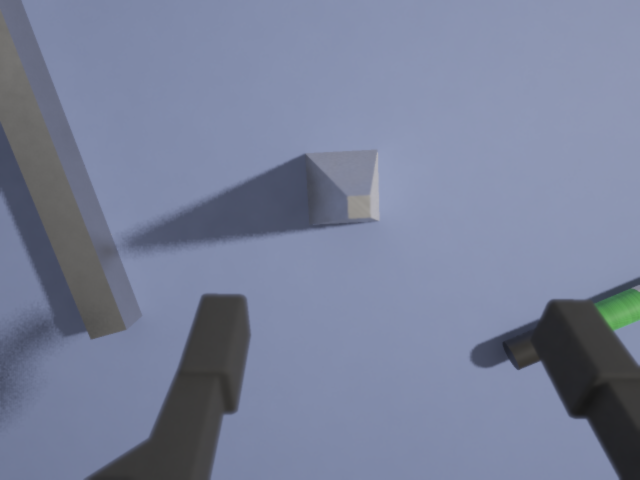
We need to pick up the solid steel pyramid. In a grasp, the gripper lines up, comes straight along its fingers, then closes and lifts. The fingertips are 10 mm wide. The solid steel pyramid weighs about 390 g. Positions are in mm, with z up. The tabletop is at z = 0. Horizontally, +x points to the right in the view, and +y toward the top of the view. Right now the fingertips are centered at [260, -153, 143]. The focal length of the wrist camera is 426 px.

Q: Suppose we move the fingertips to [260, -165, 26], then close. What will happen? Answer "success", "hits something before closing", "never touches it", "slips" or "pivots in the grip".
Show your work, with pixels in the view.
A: Open fingertips: [288, 250] and [409, 252]
Their height above the table: 26 mm
Way in: clear.
Between the pads: nothing. They close 11 mm to the side of it.
Answer: never touches it

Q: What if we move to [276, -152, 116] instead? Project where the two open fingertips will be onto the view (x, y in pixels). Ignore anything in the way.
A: [329, 274] and [549, 277]
